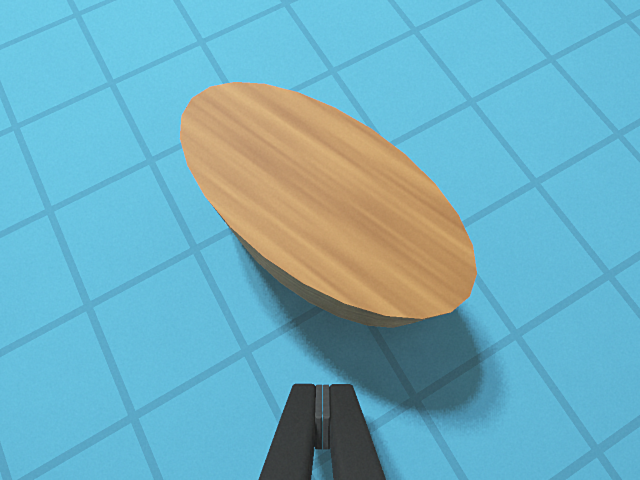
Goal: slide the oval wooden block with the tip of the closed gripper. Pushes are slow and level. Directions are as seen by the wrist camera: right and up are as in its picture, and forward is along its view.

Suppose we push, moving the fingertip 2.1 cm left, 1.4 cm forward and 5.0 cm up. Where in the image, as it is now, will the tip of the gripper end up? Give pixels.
(259, 233)

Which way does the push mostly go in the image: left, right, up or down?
up

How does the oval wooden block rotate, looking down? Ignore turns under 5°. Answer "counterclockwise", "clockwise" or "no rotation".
clockwise
